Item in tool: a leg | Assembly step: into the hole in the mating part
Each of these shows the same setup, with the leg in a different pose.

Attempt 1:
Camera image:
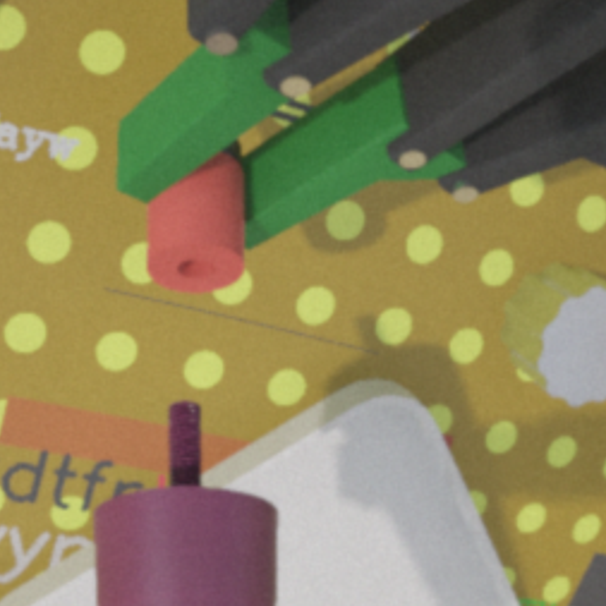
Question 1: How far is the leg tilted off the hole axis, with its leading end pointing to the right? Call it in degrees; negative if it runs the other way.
-1

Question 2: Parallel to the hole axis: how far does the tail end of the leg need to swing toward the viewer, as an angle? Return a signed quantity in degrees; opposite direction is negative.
0

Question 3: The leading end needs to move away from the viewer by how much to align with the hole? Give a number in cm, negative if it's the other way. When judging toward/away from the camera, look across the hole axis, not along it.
-0.48
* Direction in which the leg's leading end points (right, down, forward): [-0.01, -0.95, 0.31]

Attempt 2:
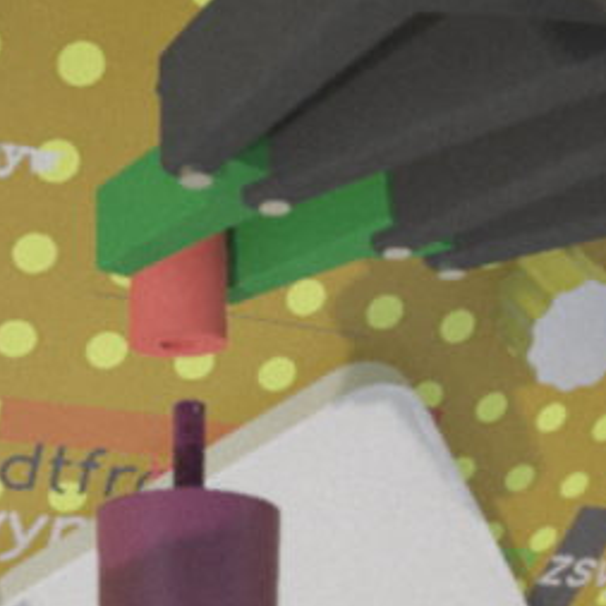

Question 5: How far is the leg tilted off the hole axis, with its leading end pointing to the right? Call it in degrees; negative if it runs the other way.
1

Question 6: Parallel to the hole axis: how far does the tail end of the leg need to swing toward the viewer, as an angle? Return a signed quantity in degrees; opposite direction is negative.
-9

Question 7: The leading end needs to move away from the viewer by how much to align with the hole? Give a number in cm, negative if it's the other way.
0.45
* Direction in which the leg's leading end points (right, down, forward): [0.01, -0.96, 0.29]

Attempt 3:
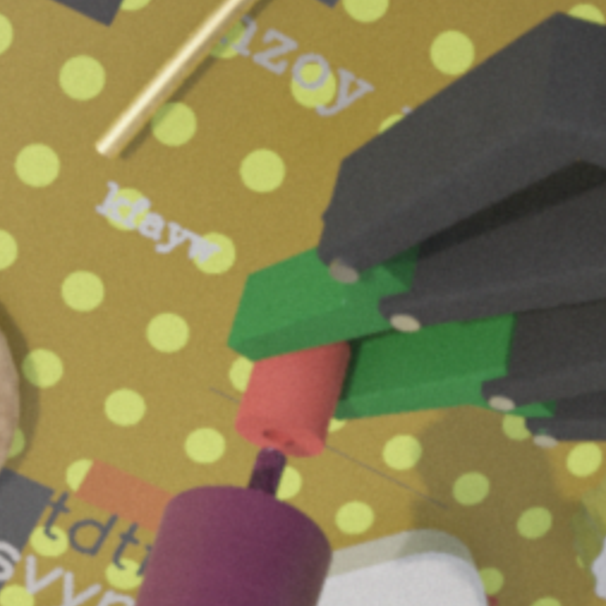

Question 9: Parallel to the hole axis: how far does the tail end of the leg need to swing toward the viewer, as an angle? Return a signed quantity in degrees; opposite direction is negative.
-19

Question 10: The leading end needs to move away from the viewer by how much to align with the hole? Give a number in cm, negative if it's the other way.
0.16
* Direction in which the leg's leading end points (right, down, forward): [0.28, -0.77, 0.56]

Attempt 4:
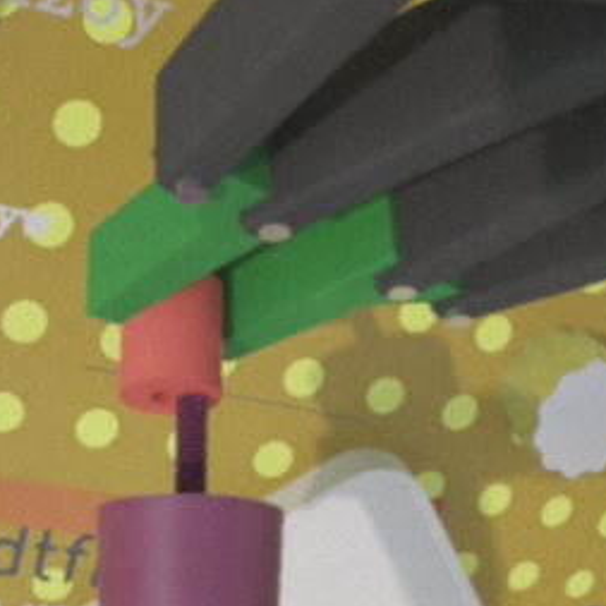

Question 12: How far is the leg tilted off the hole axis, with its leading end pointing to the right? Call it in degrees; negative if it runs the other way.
0

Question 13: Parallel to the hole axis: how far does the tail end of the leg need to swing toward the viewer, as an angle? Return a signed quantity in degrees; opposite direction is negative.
4

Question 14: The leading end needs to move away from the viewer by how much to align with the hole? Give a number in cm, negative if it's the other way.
0.08
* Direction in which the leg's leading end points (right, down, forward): [0.02, -0.98, 0.20]
